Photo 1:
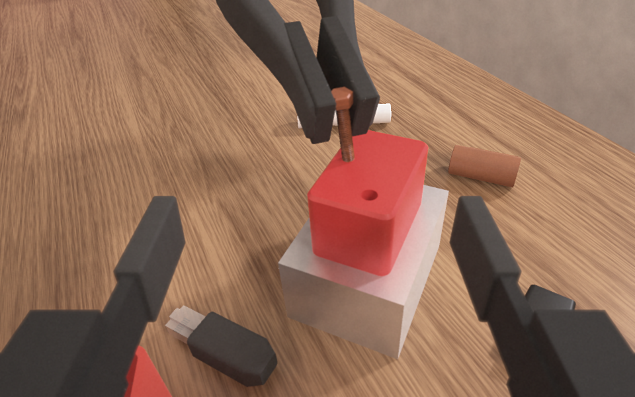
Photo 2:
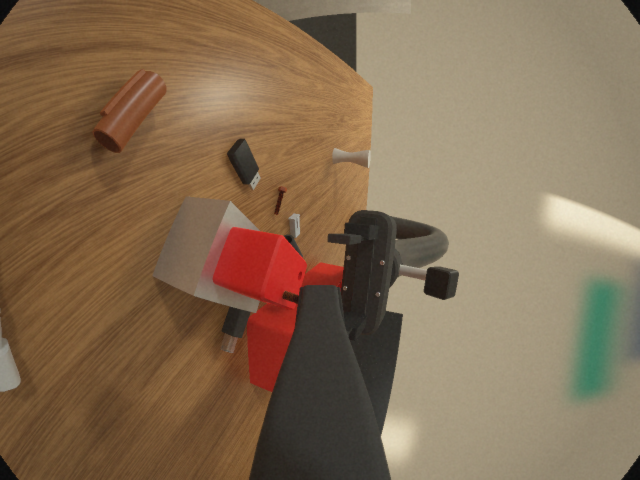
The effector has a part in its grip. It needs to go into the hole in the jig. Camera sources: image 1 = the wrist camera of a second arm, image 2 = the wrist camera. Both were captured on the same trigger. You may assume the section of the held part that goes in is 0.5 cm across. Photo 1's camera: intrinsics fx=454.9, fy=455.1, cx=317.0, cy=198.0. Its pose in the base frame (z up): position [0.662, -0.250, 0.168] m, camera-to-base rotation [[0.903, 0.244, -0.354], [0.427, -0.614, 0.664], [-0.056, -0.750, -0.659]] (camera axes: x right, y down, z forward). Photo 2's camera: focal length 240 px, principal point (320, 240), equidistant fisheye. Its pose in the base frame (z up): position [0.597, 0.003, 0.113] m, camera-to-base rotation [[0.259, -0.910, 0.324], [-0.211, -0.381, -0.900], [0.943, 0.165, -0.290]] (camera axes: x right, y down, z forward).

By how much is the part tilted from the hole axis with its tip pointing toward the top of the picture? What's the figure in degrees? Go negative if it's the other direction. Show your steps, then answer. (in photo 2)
Tip at (284, 294)
10 mm back along its center line: (300, 300)
If it were straight, that would be at (300, 299)
The difference has a component of 1.4 px toward the bottom of the picture
At about 1.87 px/mm, that's 1.4 / 1.87 = 0.7 mm
Its rear end leans asin(0.7 / 10) = 4° that way, so its tip points toward the top of the picture
Answer: 4
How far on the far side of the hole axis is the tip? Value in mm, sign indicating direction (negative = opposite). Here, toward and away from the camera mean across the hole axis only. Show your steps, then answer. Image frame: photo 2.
Photo 2: tip at (284, 294), hole at (299, 276)
Photo 1: tip at (348, 158), hole at (369, 195)
Let g be the gap along the axis, d the offset away from photo 2's camera, and s the offset downward in photo 2
s ≈ 12.7 mm
In photo 2 it looks -6.2 mm out along the axis: 0.94 g + 0.34 d - 0.02 s = -6.2
In photo 1 it looks 13.9 mm out along the axis: 0.76 g - 0.64 d + 0.14 s = 13.9
Solving: g = 0.4 mm, d = -18.5 mm
Answer: -18.5
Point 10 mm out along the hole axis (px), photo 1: (370, 172)
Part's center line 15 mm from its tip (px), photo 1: (344, 126)
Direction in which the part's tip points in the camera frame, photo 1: [0.14, 0.72, 0.68]
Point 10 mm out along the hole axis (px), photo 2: (315, 279)
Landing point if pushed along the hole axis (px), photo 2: (283, 294)
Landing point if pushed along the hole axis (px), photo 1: (348, 159)
